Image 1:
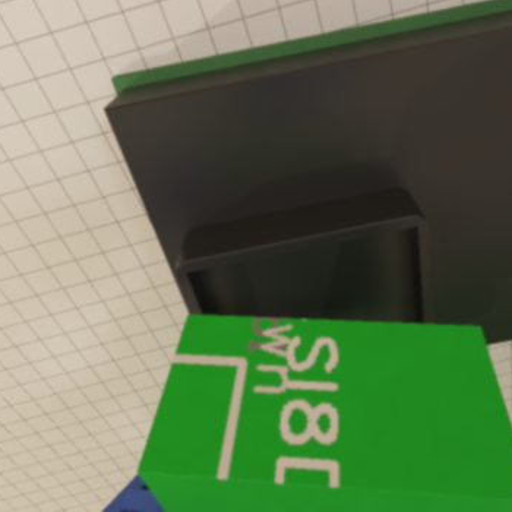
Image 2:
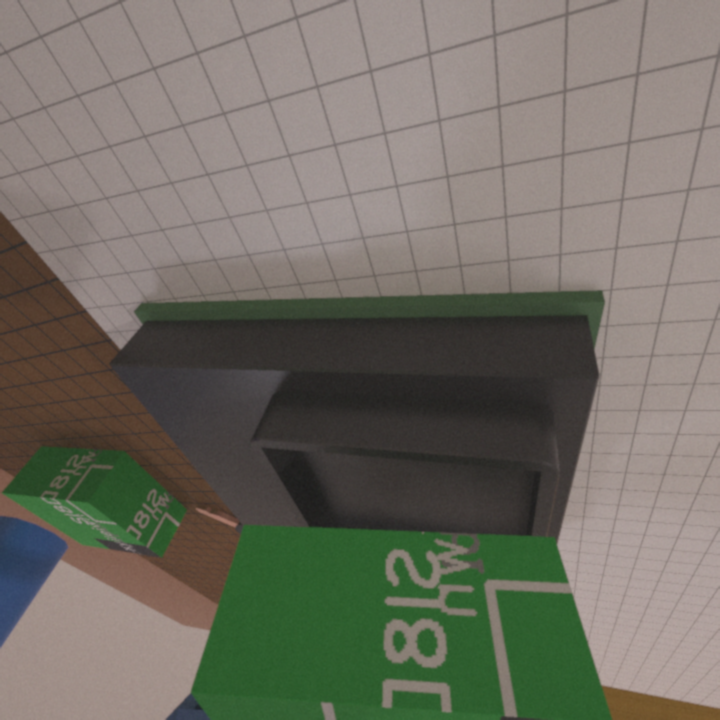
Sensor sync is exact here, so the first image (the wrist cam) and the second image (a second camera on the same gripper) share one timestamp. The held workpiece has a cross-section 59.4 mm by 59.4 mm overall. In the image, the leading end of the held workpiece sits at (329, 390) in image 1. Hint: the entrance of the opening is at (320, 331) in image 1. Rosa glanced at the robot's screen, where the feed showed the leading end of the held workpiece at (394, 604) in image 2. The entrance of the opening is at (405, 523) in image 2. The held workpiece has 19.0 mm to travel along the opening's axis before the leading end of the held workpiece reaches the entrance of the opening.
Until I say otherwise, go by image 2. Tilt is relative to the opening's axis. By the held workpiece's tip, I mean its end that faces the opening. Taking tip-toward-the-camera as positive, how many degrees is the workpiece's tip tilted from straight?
-10 degrees
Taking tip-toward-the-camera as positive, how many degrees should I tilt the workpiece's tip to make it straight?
10 degrees
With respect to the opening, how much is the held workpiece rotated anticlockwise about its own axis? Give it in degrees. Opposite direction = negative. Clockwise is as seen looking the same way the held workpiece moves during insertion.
-8
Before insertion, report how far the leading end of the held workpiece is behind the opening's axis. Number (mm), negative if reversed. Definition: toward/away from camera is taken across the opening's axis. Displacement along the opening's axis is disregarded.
1.4
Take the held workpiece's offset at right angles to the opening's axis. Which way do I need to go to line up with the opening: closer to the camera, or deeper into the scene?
Closer to the camera.
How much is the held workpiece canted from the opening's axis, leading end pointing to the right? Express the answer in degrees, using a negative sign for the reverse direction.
-9
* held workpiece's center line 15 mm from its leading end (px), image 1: (328, 462)
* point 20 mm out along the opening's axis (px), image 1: (331, 397)
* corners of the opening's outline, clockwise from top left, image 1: (185, 272), (418, 226), (427, 378), (242, 415)
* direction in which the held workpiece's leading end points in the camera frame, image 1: [0.07, -0.59, 0.81]
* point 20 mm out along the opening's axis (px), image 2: (392, 607)
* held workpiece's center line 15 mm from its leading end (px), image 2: (393, 681)
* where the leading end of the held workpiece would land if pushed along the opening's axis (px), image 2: (406, 526)
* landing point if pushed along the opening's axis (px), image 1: (318, 328)
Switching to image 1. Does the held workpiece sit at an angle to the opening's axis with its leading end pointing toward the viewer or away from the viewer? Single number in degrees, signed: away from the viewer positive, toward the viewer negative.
-9
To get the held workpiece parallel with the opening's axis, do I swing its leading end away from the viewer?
yes
